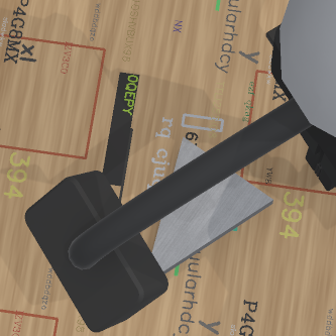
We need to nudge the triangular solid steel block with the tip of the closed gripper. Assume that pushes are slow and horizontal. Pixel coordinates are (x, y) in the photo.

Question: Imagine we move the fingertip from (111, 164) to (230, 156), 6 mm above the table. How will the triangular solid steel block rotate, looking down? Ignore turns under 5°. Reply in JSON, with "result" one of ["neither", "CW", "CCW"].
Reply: {"result": "CW"}

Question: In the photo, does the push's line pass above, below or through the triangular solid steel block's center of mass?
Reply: Above it

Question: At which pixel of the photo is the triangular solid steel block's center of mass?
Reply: (200, 208)
